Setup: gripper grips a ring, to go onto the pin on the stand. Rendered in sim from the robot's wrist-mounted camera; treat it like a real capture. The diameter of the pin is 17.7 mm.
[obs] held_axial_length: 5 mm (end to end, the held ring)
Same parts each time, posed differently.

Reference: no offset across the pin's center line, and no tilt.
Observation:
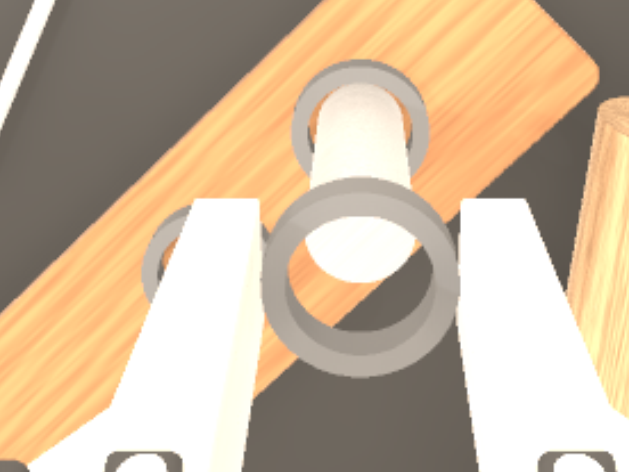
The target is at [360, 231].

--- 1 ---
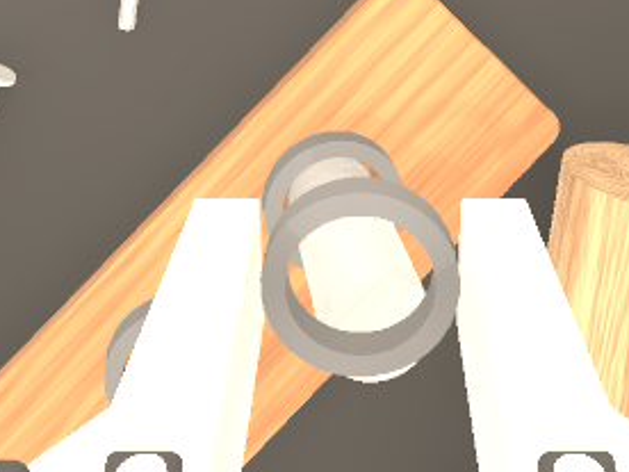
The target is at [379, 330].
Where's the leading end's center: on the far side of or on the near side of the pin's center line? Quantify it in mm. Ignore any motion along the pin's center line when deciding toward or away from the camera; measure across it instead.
13.8 mm to the near side

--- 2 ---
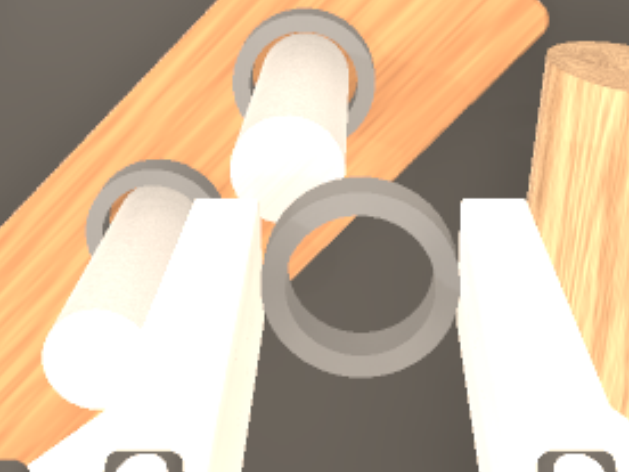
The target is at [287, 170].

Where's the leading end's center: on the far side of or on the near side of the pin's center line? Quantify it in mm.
10.3 mm to the far side

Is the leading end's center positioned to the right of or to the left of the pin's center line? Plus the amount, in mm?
12.2 mm right

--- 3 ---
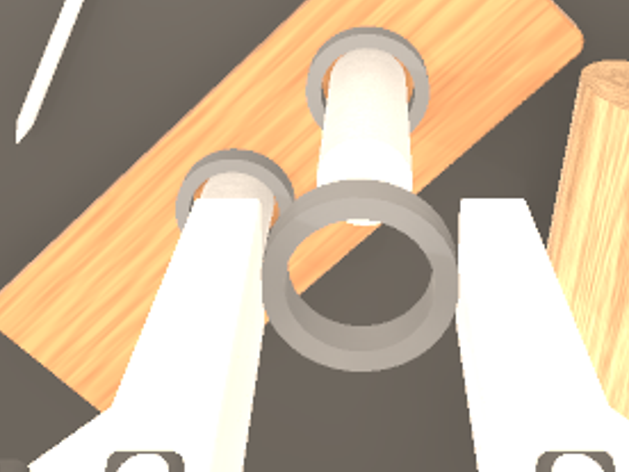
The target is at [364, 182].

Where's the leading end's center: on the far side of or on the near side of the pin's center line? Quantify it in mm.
5.2 mm to the near side
